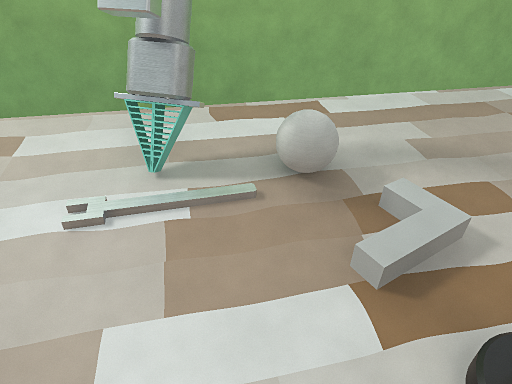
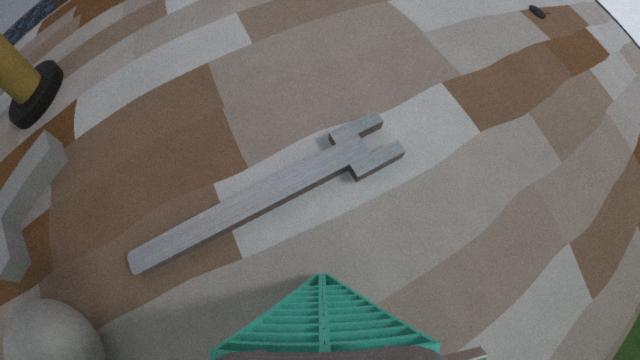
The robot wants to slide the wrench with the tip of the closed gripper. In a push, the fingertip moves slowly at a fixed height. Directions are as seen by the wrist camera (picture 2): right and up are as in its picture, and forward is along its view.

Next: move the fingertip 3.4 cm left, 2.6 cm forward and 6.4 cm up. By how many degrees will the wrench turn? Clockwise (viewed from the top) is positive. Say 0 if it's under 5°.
-16

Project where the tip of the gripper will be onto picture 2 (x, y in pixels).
(266, 170)

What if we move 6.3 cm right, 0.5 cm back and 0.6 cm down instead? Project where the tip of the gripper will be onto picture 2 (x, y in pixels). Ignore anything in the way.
(434, 294)

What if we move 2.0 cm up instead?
(322, 251)
